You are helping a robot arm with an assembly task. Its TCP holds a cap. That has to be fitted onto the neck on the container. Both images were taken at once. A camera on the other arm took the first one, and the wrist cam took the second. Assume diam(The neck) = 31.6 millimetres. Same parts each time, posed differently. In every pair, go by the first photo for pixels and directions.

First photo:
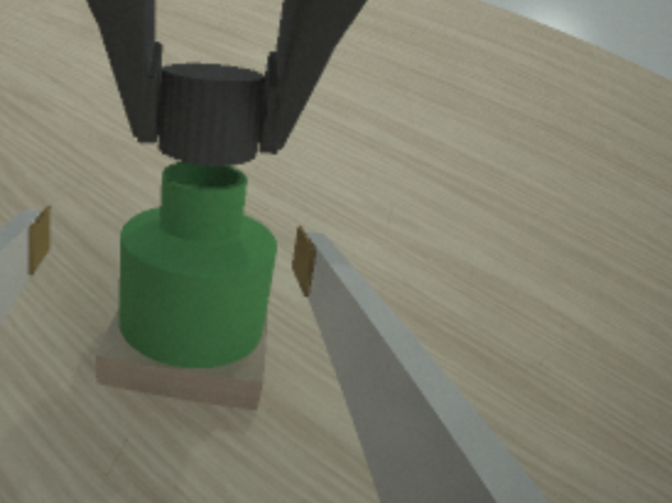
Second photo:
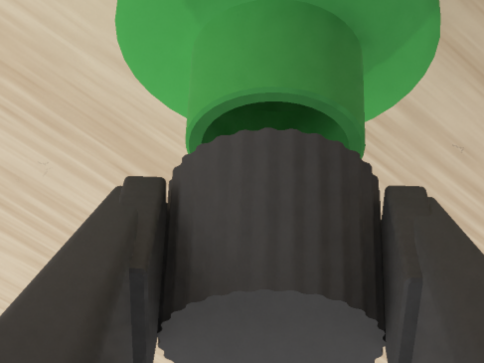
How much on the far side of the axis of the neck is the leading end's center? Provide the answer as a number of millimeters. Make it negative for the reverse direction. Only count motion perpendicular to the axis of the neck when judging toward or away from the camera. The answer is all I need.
0.3
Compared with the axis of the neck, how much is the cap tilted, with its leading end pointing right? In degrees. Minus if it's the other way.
0.2
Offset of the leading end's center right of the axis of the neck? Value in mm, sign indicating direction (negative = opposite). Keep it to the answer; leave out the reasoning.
0.0
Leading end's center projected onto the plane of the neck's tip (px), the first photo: (205, 173)

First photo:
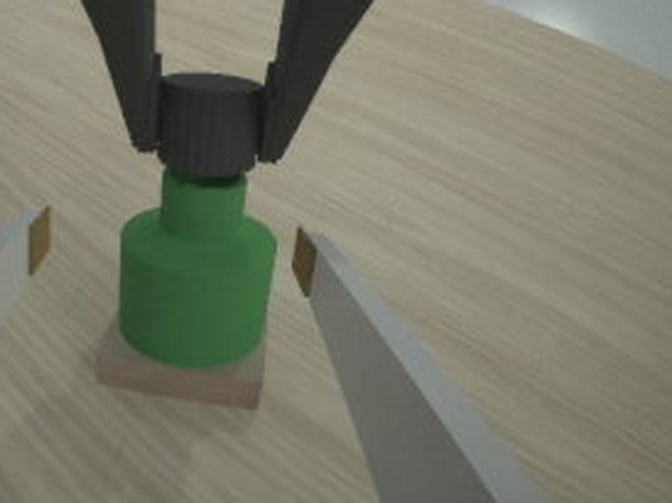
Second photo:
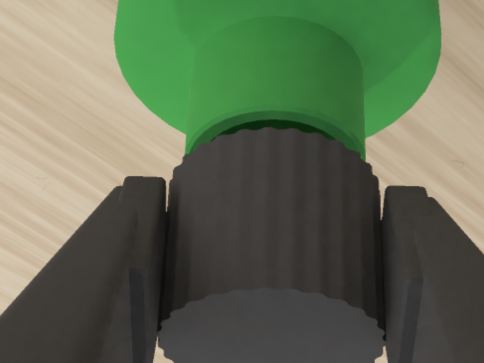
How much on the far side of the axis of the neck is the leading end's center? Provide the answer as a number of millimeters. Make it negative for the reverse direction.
0.0
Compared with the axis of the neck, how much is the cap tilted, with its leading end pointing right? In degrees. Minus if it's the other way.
0.0
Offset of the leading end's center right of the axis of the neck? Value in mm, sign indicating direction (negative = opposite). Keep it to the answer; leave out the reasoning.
0.0
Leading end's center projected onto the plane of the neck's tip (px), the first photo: (205, 174)

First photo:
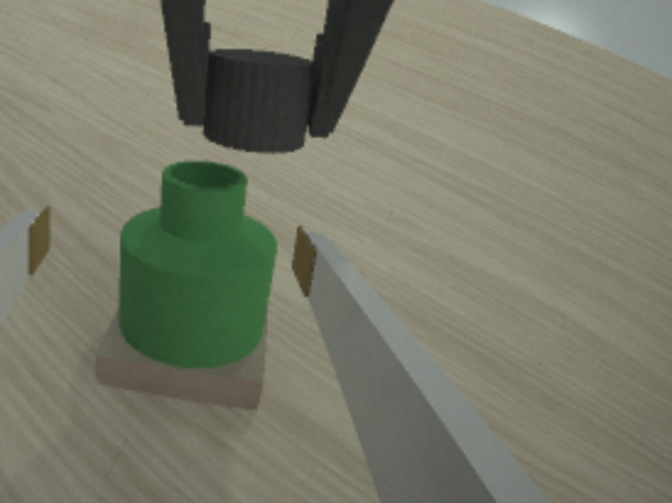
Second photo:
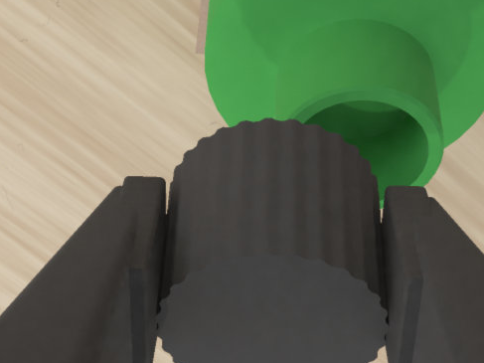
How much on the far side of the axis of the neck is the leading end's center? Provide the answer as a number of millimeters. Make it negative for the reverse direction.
-3.4
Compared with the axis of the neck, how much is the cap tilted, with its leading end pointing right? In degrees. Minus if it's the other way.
0.0
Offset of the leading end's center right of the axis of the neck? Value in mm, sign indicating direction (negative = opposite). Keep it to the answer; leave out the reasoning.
16.0
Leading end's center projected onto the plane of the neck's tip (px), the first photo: (248, 181)
